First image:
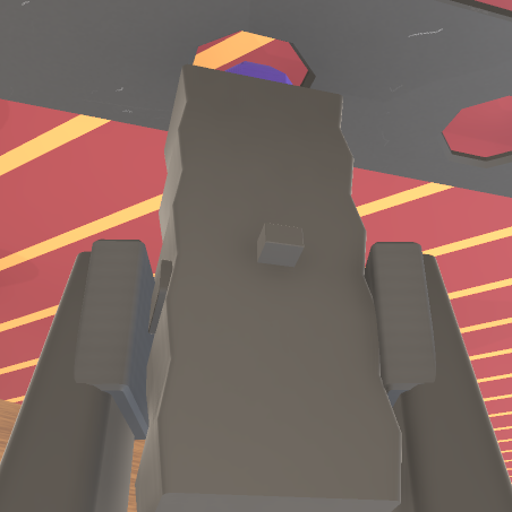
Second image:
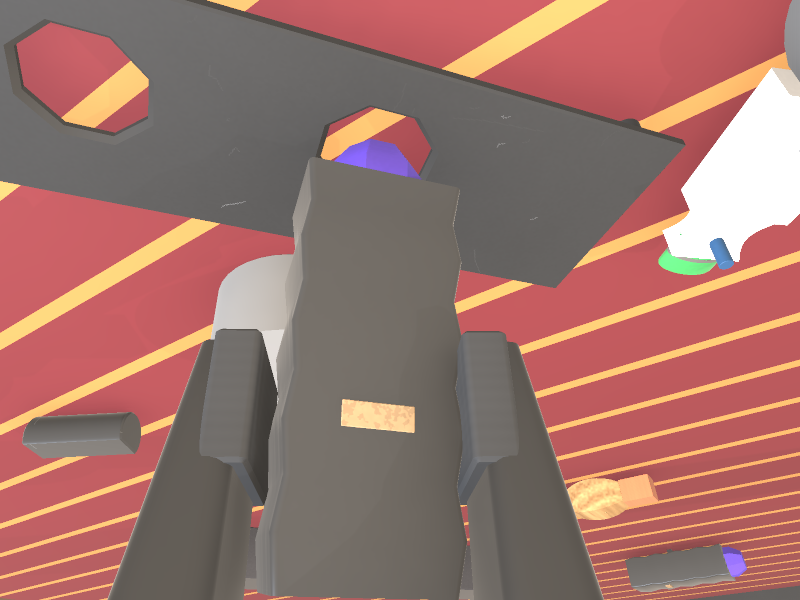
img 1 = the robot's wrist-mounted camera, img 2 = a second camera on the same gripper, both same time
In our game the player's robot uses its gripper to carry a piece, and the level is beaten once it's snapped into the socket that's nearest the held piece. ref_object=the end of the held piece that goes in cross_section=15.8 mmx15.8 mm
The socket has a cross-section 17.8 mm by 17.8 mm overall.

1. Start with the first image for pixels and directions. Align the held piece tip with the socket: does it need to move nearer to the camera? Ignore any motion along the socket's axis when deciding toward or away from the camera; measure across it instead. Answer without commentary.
Yes
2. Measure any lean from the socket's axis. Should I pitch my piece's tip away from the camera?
No.
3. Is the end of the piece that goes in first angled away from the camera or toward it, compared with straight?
away
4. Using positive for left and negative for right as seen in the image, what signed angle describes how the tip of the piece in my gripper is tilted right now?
3°
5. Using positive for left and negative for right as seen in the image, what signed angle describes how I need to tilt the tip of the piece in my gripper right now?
-3°
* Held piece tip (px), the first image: (249, 87)
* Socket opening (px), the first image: (248, 79)
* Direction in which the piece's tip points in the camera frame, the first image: [-0.07, -0.75, 0.65]
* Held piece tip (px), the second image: (374, 159)
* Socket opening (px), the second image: (376, 158)
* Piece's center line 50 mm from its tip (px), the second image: (359, 463)
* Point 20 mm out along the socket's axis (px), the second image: (378, 248)
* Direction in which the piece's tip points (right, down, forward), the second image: [0.03, -0.91, 0.42]
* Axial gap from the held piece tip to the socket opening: 1 mm
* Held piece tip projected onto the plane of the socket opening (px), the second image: (374, 155)
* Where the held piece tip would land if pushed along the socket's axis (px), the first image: (250, 82)
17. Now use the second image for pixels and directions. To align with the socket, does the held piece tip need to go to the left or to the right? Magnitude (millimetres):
0 mm
